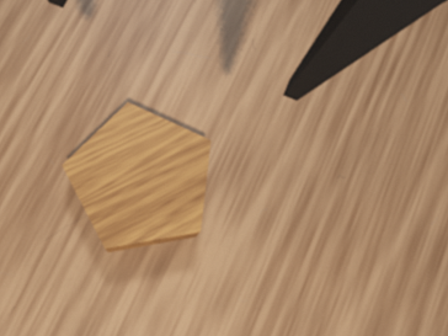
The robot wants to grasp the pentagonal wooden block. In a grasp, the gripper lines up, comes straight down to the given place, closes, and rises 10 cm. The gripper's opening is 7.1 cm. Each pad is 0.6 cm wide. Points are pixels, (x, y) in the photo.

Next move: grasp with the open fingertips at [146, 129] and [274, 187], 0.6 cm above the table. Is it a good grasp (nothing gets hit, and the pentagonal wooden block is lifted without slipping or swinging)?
No.
